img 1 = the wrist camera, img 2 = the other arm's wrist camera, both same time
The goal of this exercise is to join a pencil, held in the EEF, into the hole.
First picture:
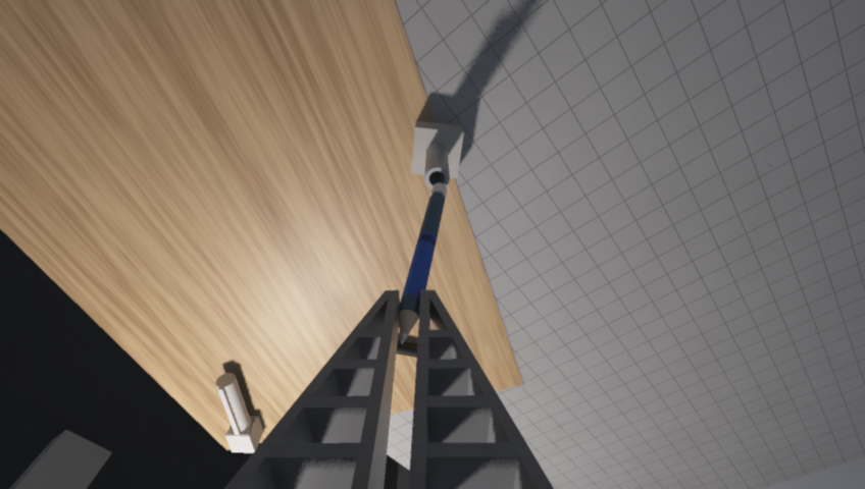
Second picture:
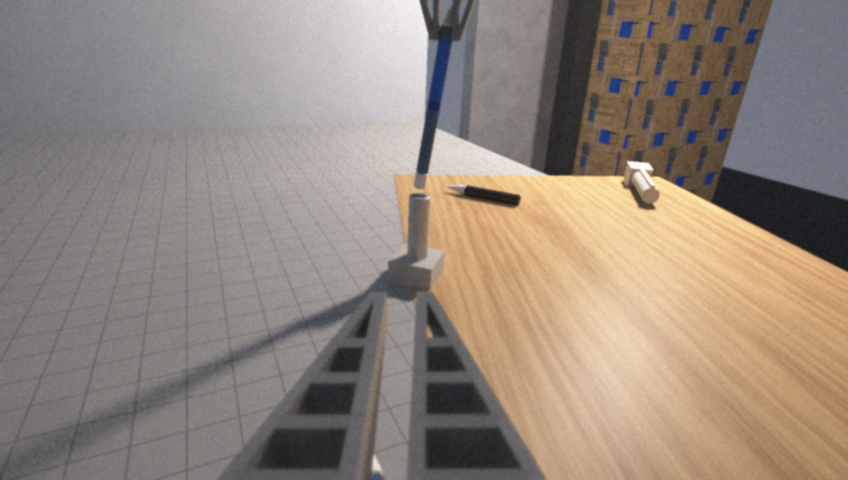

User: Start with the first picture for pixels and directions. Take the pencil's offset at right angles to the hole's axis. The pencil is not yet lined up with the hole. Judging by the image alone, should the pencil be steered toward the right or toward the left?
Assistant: Toward the left
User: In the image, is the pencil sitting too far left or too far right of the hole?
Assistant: Right
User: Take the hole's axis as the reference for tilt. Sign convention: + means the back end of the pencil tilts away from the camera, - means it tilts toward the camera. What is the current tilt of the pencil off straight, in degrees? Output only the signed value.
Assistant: +4
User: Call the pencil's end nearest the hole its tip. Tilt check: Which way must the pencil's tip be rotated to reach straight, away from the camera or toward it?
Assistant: The tip must be rotated 4° away from the camera.
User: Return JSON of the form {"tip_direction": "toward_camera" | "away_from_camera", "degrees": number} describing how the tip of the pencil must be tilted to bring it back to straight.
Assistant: {"tip_direction": "away_from_camera", "degrees": 4}
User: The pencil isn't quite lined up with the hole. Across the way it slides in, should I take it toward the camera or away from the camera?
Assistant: toward
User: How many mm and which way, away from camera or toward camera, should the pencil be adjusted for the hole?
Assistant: 4.2 mm toward the camera.
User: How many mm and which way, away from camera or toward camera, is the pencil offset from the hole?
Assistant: 4.2 mm away from the camera.
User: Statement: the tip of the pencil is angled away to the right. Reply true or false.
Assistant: true
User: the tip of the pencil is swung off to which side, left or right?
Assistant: right
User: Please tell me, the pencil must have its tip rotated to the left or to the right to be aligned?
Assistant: To the left.
